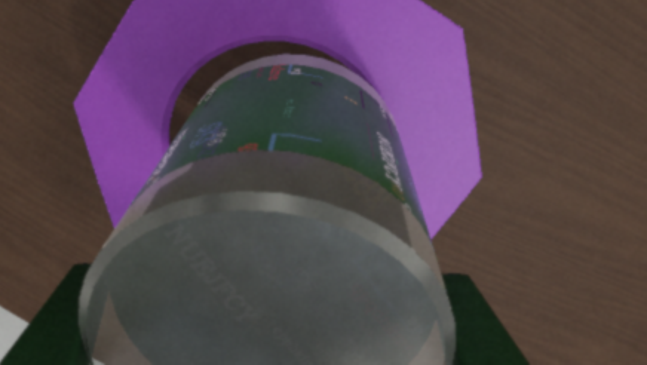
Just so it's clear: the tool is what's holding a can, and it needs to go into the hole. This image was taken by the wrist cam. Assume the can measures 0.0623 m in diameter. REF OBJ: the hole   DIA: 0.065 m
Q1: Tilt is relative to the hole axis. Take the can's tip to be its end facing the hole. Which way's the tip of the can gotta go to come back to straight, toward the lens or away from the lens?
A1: Toward
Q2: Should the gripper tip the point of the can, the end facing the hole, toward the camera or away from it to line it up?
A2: Toward the camera
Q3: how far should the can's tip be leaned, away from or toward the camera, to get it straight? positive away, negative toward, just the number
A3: -2°
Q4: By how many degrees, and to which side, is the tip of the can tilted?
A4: 3° to the right
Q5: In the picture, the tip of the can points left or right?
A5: right
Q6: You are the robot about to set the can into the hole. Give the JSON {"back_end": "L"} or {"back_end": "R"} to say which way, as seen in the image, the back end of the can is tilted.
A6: {"back_end": "L"}
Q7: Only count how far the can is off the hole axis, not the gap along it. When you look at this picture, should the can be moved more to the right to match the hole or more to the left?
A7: left
